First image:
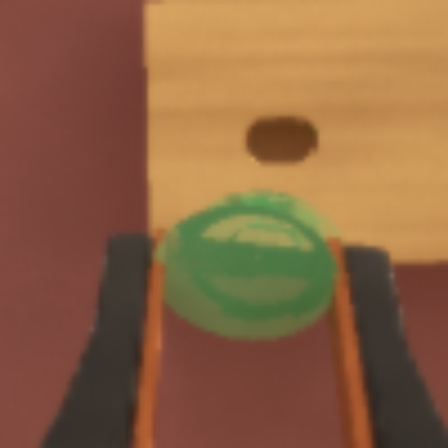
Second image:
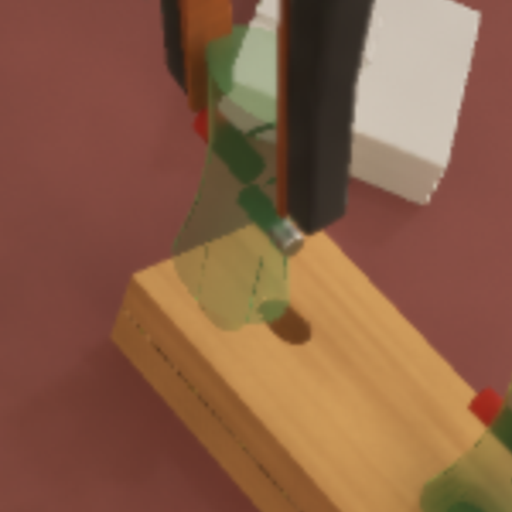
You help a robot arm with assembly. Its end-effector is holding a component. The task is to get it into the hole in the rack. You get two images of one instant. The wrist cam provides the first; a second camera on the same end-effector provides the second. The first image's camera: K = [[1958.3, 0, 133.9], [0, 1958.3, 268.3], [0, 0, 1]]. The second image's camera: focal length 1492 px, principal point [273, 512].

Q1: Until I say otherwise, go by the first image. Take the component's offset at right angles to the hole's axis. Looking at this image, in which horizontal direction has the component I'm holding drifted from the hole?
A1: To the left.
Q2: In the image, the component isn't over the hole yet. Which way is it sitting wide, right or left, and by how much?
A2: Left, 1 mm
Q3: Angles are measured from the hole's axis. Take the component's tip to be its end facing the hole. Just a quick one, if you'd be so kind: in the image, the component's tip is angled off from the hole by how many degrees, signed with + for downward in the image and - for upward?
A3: -5.2°
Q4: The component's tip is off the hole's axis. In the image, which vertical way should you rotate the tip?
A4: Down
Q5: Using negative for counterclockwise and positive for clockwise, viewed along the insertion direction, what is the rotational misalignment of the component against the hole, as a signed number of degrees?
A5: +7.2°
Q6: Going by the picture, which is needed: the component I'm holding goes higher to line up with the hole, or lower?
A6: higher
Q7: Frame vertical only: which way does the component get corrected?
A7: Toward the top
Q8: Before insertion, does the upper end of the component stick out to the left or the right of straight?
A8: left
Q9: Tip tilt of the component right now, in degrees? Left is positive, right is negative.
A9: -6.0°
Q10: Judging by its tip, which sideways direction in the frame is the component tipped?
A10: Right
